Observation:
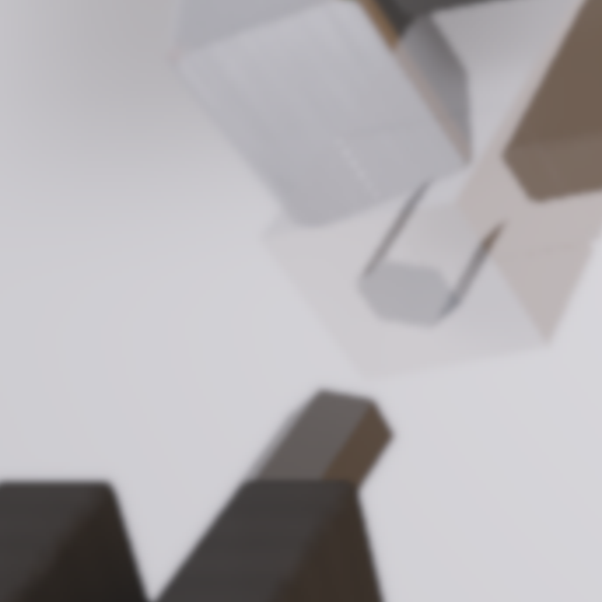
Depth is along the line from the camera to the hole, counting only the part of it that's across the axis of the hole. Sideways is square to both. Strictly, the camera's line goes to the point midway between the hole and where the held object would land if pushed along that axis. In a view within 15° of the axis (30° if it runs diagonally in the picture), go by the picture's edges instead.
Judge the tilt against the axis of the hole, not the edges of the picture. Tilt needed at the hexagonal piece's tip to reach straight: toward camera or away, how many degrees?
Toward, 5°

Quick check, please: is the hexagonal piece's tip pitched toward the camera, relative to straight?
No

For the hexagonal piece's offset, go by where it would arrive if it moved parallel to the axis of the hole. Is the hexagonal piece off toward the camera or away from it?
away

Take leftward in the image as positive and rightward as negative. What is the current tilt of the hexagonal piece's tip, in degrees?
-4°

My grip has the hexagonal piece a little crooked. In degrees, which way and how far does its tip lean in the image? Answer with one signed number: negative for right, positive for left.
-4°
